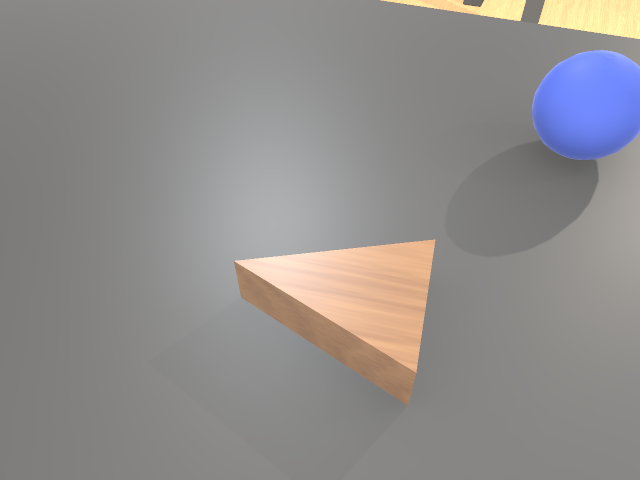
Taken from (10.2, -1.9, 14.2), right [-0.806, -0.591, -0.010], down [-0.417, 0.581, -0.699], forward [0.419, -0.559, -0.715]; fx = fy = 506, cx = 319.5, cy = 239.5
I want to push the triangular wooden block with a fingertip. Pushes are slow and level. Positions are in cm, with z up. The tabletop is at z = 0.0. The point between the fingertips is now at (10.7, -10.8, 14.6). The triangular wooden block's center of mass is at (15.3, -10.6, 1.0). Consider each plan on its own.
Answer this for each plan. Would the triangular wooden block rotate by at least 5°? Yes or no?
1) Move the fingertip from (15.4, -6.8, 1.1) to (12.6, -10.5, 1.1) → Yes
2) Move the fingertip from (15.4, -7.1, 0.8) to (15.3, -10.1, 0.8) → No
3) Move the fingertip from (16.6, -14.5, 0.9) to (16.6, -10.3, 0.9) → Yes
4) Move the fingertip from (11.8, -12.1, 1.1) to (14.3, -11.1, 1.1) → No
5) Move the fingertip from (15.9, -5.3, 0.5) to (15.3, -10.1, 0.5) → No
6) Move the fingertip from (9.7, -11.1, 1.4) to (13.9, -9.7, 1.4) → Yes
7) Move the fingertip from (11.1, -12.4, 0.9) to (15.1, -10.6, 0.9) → No
